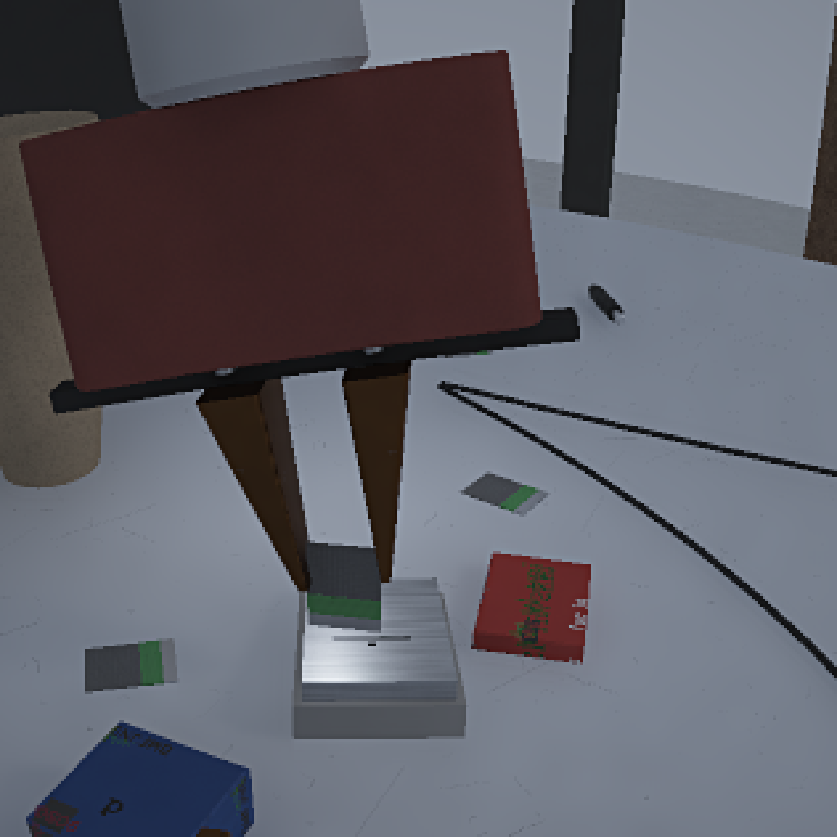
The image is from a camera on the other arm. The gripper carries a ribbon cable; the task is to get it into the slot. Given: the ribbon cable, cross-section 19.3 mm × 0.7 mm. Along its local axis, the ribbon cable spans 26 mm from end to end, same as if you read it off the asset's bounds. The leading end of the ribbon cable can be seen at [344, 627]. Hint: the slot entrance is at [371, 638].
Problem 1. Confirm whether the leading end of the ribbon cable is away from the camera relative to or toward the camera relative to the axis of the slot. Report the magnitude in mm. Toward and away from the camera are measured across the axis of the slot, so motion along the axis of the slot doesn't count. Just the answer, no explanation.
1.6 mm toward
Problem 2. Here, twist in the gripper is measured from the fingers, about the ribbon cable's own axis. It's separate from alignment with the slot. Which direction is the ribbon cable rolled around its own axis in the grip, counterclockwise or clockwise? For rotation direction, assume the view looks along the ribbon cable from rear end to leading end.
Clockwise
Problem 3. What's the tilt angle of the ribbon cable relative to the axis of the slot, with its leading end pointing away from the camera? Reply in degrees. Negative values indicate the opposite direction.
10
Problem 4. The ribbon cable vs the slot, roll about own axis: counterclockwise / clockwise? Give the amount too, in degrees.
11 degrees clockwise
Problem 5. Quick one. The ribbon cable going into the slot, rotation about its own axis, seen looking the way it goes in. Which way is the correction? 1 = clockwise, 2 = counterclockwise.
2
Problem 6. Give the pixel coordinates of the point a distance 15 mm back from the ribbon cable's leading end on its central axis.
[344, 581]
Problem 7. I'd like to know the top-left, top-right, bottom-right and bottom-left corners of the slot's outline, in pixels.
[333, 637], [408, 636], [409, 639], [333, 639]
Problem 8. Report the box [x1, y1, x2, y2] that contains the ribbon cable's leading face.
[309, 623, 380, 632]
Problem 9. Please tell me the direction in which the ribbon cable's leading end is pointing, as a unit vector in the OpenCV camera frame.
[0.00, 0.82, 0.58]
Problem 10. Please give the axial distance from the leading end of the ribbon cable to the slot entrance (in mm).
3.9
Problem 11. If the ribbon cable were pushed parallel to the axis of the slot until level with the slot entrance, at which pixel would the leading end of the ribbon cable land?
[344, 641]
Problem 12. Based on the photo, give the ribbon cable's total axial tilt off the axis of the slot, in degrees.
10
